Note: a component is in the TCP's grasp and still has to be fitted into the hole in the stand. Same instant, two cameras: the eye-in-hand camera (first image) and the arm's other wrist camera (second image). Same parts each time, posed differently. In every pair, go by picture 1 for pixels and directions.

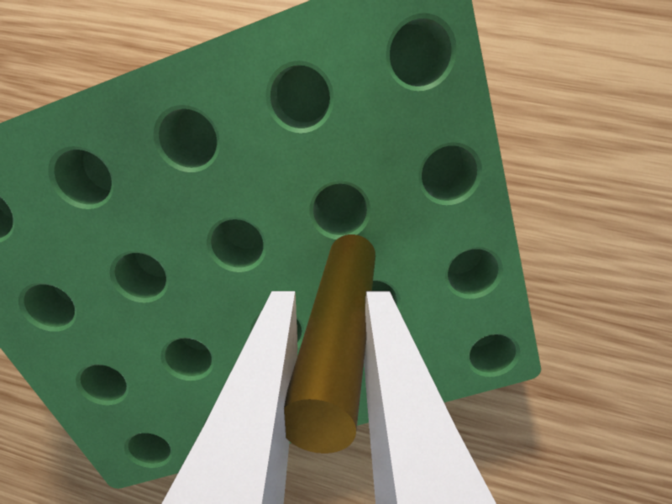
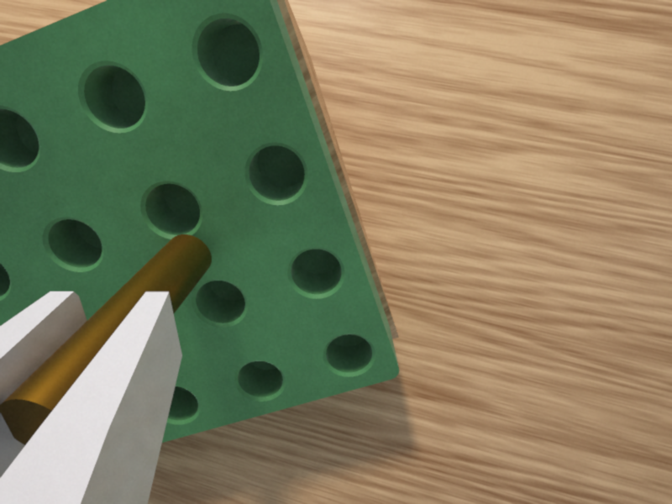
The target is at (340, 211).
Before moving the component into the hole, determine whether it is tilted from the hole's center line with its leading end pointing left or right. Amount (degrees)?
right, 9°
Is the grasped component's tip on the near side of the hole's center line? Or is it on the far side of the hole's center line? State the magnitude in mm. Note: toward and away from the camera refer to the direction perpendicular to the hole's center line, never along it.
far side, 13.3 mm
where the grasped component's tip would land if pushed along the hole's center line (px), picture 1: (352, 253)

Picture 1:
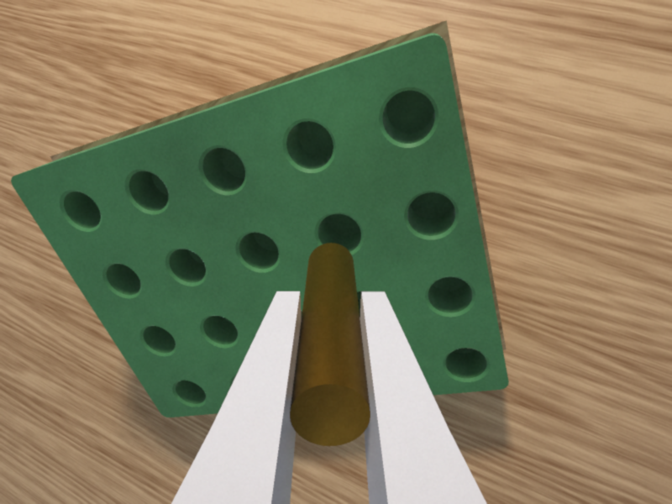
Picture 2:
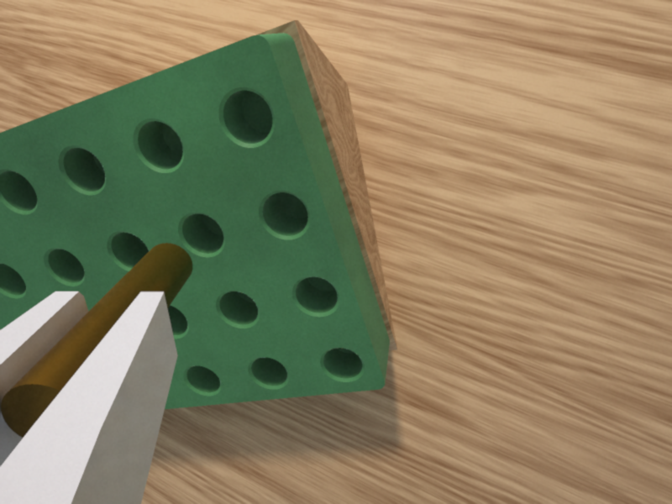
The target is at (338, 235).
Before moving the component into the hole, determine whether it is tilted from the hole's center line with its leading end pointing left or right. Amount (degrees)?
left, 9°
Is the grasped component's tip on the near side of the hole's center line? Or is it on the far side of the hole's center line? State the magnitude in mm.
near side, 2.6 mm
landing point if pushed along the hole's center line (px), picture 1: (344, 230)

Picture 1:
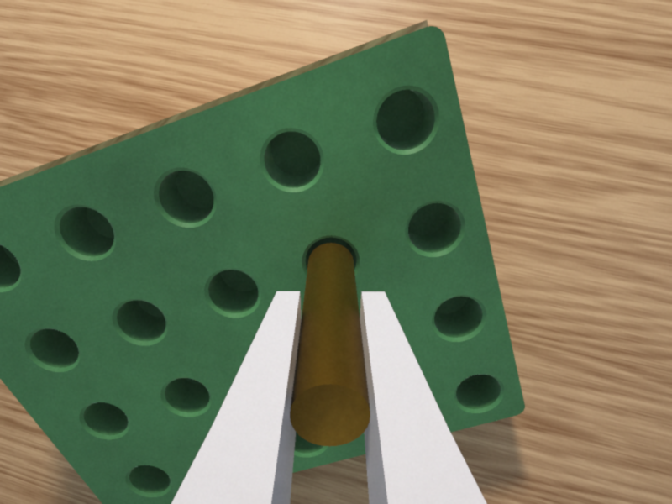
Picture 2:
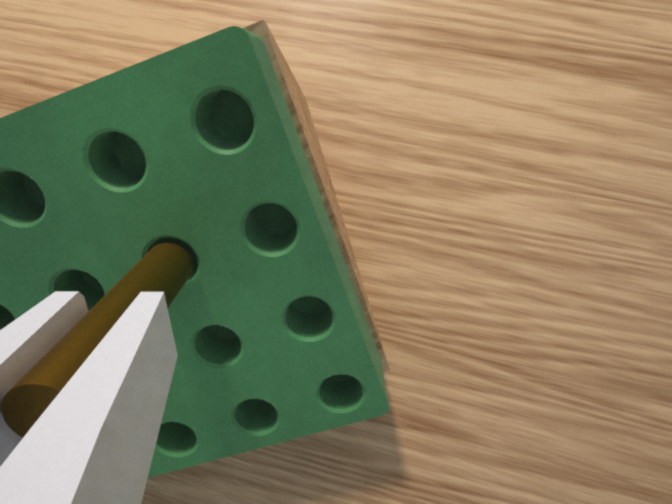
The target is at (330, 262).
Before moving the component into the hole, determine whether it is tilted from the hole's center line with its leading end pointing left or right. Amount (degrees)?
0°
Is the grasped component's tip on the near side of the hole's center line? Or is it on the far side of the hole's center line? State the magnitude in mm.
0.0 mm
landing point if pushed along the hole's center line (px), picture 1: (330, 262)

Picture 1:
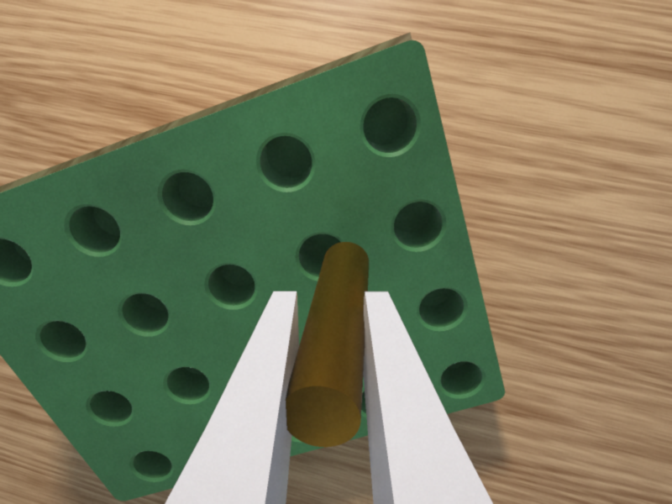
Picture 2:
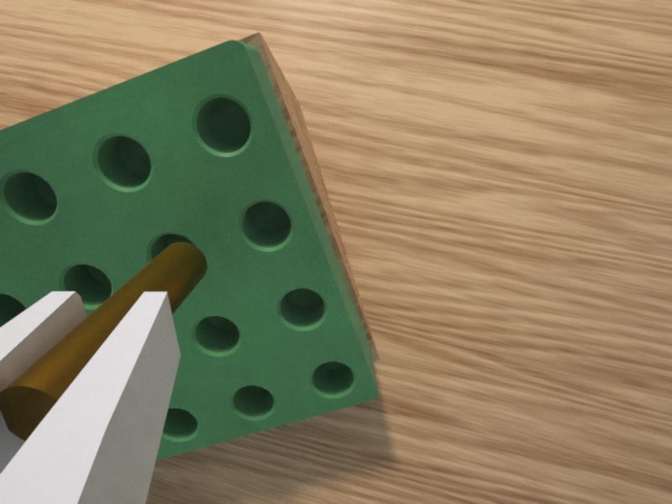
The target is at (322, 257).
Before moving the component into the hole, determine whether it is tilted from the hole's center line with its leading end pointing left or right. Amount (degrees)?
right, 7°
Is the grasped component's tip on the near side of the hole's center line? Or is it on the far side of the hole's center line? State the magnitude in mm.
near side, 2.7 mm
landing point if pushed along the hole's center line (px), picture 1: (345, 248)
